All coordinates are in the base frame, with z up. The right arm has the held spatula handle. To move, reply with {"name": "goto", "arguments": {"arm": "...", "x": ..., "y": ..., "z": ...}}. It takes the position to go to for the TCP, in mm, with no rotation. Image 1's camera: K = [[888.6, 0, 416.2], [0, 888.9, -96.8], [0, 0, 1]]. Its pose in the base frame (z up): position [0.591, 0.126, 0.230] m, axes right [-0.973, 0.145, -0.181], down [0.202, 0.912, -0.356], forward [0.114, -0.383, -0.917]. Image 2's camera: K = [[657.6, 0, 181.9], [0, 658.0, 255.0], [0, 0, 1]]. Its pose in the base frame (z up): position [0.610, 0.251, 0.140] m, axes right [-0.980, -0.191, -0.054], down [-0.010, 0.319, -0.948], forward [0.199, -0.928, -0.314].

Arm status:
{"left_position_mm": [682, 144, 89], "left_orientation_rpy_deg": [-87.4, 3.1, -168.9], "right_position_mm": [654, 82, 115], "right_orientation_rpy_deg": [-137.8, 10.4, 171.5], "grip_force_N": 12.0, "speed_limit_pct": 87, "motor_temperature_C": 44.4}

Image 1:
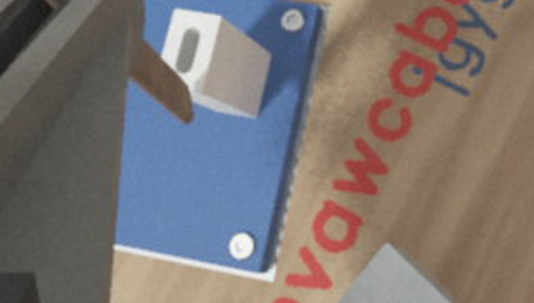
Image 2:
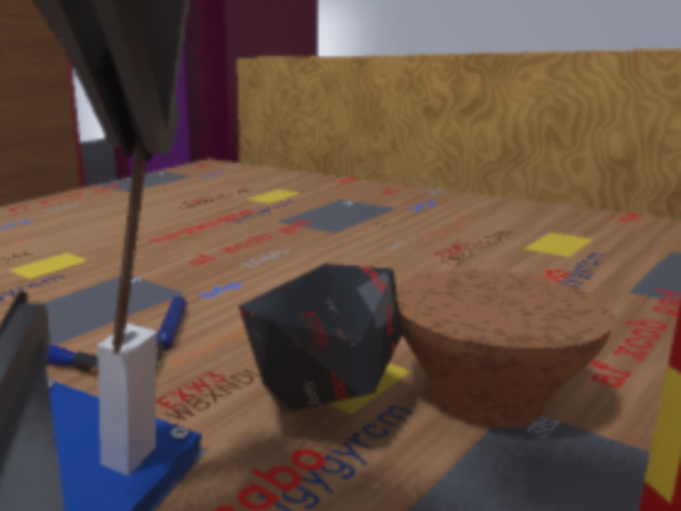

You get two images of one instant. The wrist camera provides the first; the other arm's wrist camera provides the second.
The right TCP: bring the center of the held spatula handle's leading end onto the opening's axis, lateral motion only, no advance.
{"name": "goto", "arguments": {"arm": "right", "x": 654, "y": 70, "z": 115}}
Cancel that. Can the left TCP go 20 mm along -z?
{"name": "goto", "arguments": {"arm": "left", "x": 682, "y": 144, "z": 69}}
